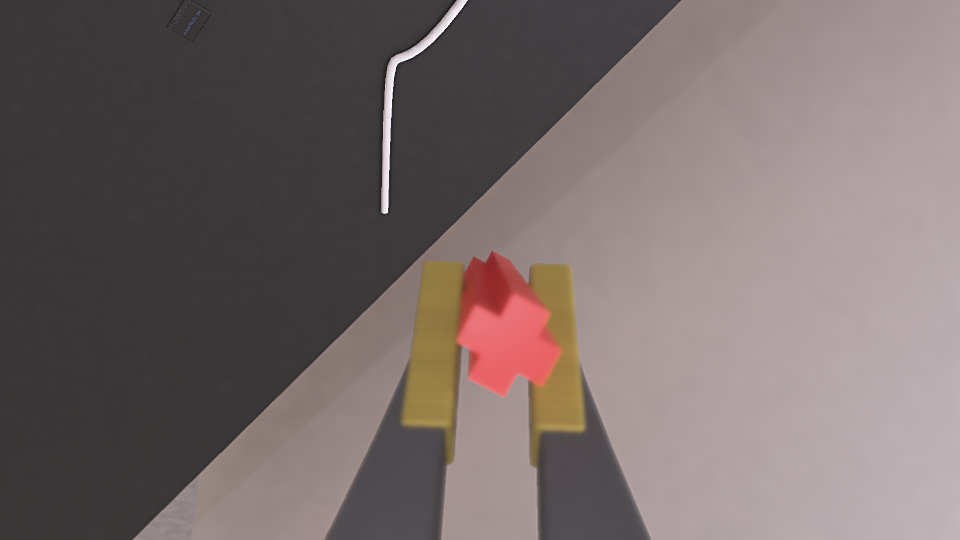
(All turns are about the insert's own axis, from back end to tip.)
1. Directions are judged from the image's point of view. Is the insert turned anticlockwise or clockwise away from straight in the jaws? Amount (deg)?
Clockwise, 26°
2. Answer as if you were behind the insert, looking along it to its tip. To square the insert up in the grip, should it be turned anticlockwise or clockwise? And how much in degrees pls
Anticlockwise, 26°
